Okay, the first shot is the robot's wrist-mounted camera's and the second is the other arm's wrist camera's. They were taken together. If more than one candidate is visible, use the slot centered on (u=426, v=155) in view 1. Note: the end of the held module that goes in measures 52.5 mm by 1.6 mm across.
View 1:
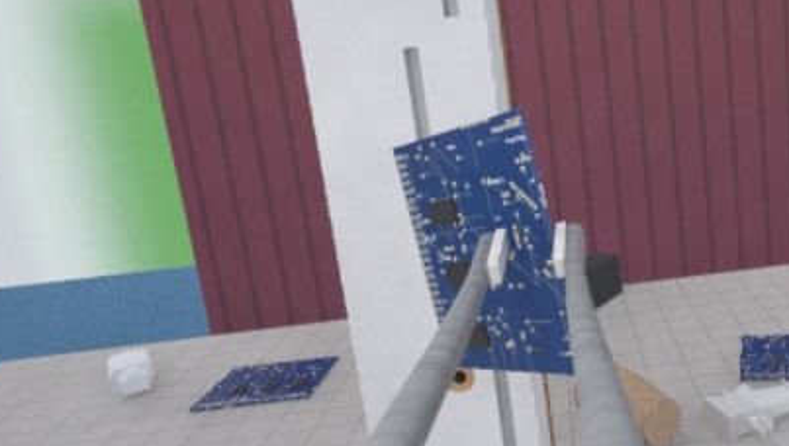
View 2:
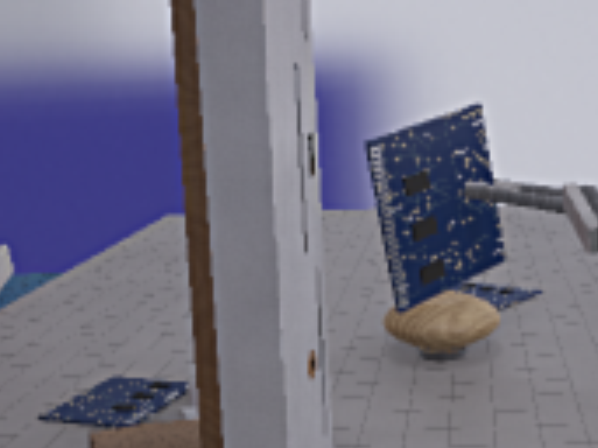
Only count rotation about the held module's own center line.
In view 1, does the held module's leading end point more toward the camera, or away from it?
away
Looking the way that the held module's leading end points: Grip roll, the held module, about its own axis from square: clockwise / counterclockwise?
counterclockwise
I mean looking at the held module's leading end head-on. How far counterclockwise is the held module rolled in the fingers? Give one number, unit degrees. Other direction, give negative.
-10
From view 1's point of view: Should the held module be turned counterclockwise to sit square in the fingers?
no
